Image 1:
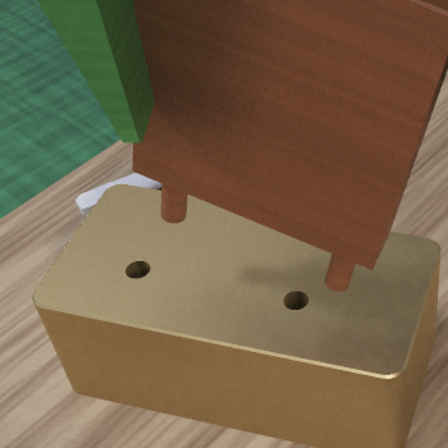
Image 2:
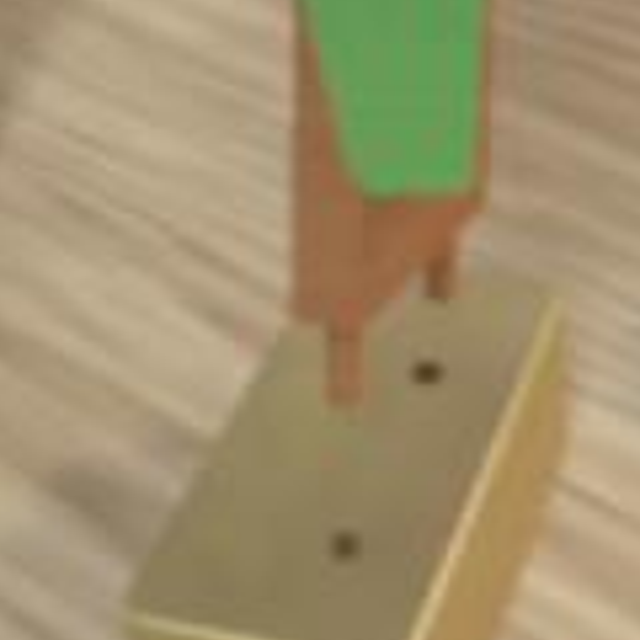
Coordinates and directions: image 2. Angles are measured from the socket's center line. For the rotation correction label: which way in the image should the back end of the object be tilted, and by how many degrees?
Left, 6°
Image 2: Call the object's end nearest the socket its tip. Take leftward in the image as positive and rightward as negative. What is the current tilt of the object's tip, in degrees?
6°
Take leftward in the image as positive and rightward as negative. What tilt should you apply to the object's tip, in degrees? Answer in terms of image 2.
-6°
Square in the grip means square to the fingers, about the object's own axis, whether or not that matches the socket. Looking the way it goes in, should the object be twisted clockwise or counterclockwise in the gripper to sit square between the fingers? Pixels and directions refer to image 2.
It should be twisted counterclockwise in the gripper.
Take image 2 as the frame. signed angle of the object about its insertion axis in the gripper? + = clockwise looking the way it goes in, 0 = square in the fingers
+18°
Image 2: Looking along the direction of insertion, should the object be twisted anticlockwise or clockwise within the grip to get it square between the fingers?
anticlockwise
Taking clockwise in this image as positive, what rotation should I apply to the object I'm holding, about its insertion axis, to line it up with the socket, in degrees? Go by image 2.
-3°
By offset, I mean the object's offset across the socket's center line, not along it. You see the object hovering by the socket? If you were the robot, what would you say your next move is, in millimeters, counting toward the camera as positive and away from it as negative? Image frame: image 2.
+9.0 mm
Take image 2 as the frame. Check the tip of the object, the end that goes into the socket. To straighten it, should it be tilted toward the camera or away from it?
Away from it
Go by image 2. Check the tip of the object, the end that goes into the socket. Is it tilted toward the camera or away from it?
Toward the camera
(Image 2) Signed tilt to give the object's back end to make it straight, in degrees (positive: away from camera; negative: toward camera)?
-13°
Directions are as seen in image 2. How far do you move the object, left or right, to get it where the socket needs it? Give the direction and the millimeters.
1.9 mm left
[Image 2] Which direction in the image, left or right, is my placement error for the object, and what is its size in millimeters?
Right, 1.9 mm
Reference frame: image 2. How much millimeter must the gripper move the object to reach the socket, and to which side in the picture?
1.9 mm to the left
